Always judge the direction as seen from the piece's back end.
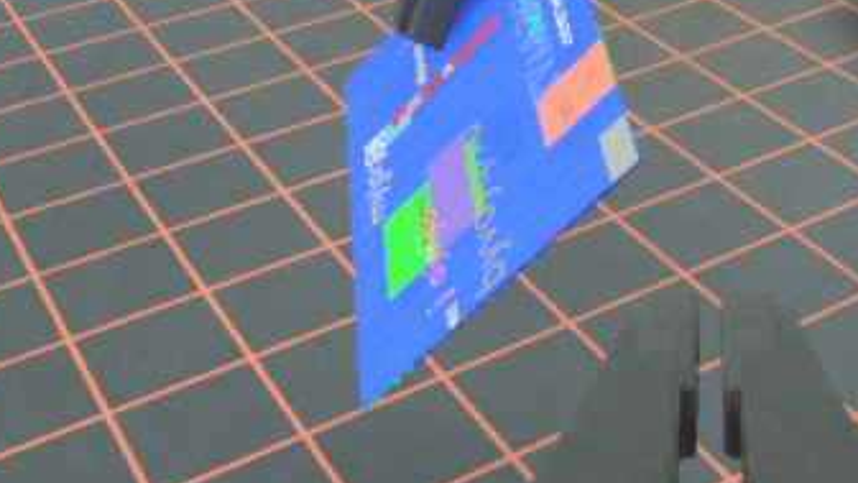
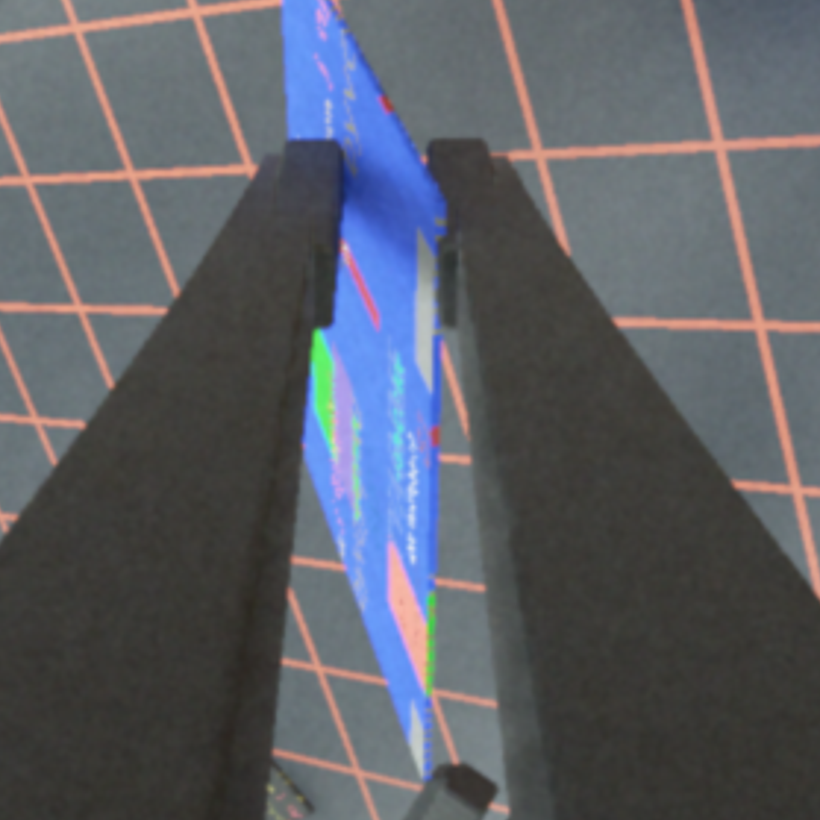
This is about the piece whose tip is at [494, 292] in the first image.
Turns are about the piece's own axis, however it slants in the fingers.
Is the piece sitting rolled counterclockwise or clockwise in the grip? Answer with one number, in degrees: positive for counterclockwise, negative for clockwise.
17
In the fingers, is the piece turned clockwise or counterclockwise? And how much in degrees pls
17° counterclockwise
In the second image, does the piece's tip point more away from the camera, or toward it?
away
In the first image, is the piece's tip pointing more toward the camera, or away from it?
toward
